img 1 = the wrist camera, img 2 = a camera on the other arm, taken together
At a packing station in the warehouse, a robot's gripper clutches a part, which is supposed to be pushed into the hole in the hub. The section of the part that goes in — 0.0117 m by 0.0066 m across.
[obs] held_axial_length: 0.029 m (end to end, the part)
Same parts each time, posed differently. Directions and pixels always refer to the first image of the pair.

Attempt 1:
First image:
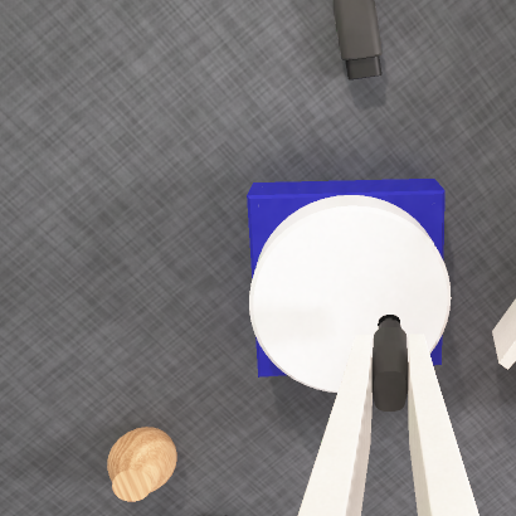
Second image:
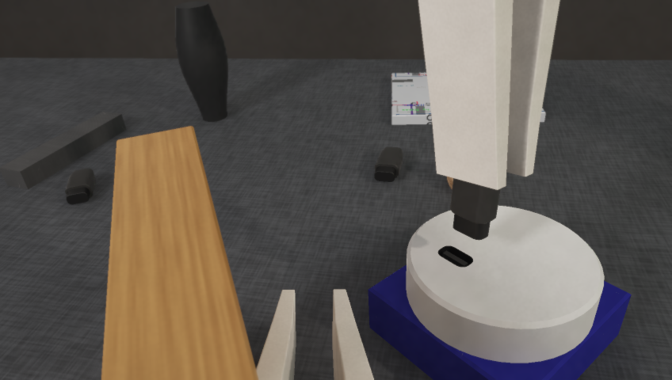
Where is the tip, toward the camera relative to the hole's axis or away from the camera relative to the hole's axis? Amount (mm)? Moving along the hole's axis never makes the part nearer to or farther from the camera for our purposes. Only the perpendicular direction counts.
toward, 4.5 mm

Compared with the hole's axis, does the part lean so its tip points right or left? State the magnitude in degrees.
right, 7°

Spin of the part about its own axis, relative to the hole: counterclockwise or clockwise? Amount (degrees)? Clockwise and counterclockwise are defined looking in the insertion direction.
0°

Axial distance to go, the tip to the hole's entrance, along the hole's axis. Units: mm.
12.5 mm

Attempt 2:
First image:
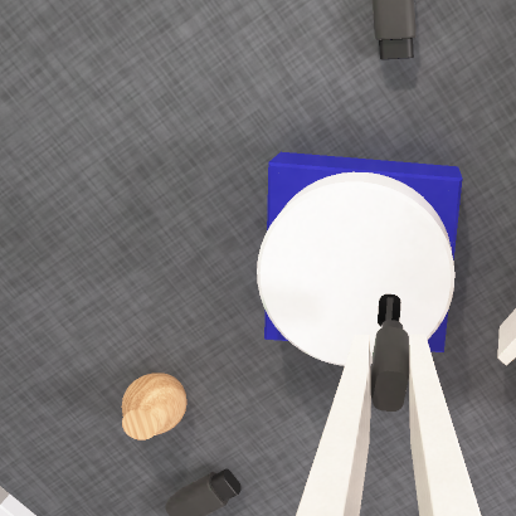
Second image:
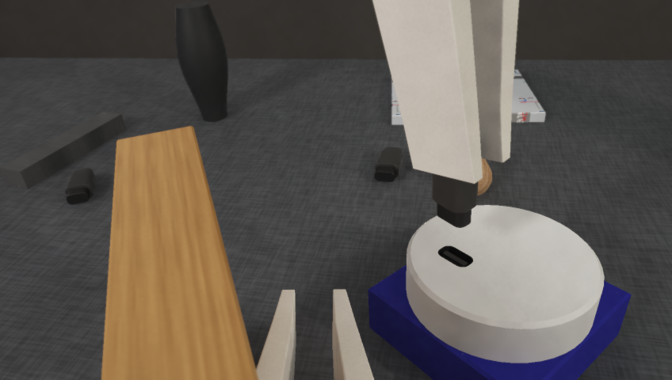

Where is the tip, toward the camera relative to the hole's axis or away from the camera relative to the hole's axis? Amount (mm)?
away, 1.1 mm

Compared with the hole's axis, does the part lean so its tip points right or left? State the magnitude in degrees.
left, 2°

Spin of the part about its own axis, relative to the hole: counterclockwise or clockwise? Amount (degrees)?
clockwise, 5°

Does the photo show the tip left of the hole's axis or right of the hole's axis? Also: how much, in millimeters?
right, 1.0 mm

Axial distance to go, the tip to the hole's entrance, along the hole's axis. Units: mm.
16.0 mm
